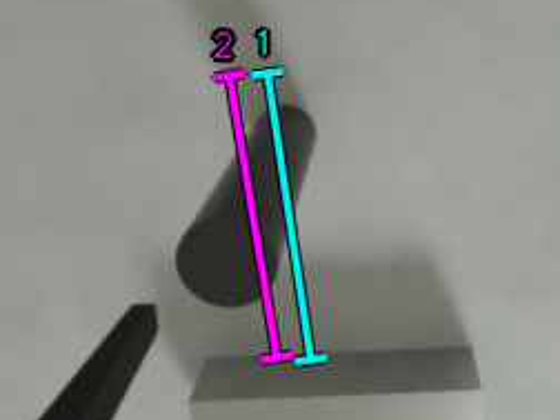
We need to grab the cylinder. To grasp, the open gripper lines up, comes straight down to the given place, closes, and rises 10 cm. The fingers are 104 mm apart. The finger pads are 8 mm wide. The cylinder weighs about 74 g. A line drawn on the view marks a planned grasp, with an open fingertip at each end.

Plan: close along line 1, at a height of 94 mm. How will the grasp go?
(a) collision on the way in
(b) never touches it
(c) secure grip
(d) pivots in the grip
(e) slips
e
